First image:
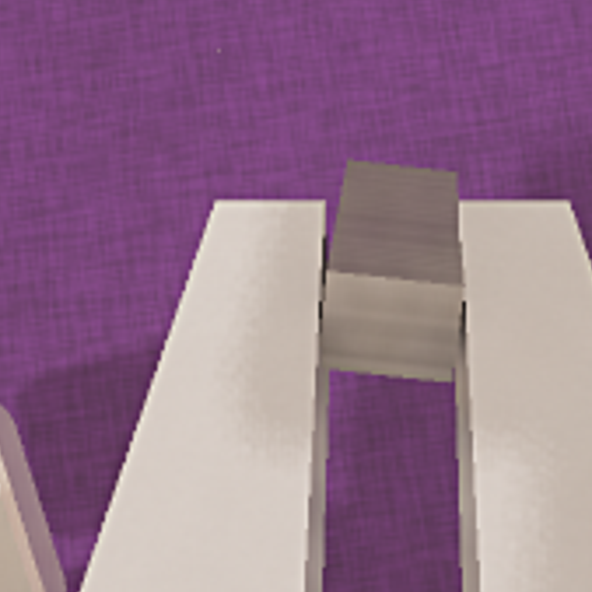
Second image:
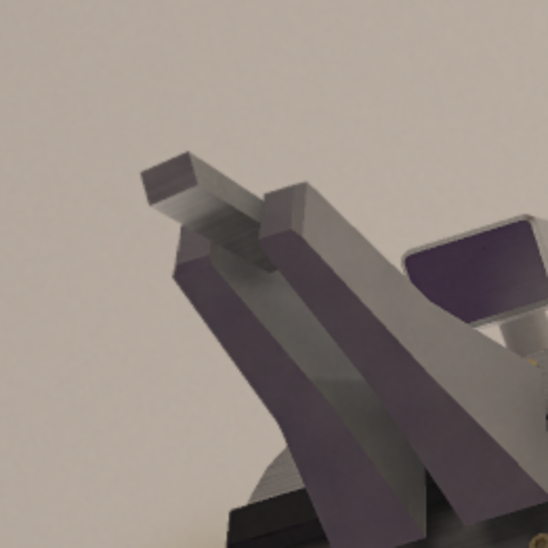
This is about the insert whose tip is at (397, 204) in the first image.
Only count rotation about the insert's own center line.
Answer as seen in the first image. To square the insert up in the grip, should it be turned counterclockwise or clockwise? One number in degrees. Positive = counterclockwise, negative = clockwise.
+6
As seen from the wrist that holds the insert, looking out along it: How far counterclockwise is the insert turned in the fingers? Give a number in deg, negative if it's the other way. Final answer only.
-6
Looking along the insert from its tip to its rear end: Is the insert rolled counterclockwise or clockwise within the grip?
counterclockwise
